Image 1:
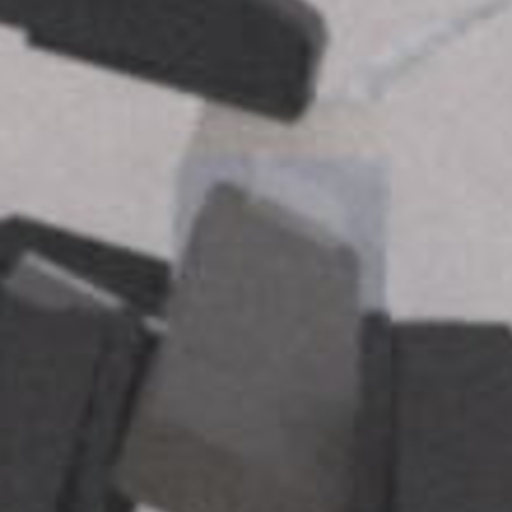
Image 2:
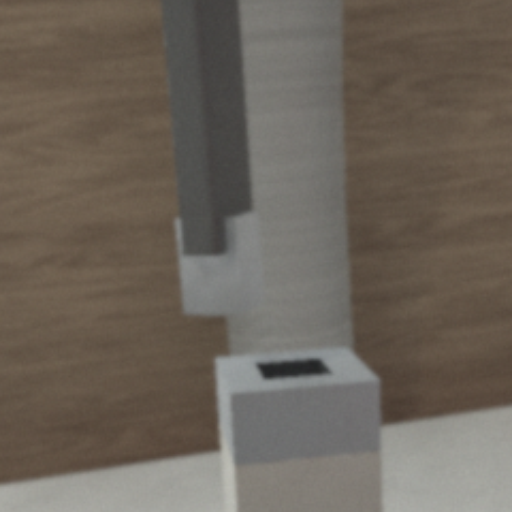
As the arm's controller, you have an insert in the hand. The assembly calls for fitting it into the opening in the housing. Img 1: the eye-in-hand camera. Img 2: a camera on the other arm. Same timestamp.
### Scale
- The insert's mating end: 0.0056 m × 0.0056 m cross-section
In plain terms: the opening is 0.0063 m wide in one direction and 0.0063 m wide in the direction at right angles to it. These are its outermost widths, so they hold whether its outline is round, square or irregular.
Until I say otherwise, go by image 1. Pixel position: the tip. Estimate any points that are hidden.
(280, 217)

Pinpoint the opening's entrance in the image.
(279, 284)

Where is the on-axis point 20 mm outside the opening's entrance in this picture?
(261, 397)

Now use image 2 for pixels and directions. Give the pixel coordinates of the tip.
(225, 309)

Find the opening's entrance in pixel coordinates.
(293, 368)

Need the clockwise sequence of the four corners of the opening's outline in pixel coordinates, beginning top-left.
(254, 363), (320, 357), (333, 374), (263, 380)

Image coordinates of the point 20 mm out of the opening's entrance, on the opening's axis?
(283, 147)

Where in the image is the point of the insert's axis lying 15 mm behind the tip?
(212, 139)

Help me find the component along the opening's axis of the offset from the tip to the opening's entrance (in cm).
0.60 cm

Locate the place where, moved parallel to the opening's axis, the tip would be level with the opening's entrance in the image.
(229, 373)

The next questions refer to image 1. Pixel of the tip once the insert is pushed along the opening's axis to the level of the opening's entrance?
(284, 191)

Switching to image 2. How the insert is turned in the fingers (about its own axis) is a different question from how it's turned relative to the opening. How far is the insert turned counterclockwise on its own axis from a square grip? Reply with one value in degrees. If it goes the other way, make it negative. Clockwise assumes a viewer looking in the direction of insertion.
-28

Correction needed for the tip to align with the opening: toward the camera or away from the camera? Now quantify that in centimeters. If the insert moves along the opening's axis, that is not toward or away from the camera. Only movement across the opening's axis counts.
Away, 0.05 cm

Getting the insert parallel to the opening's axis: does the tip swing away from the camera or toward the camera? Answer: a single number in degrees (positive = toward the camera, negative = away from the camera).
0

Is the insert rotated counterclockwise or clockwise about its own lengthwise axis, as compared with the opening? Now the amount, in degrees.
Clockwise, 28°
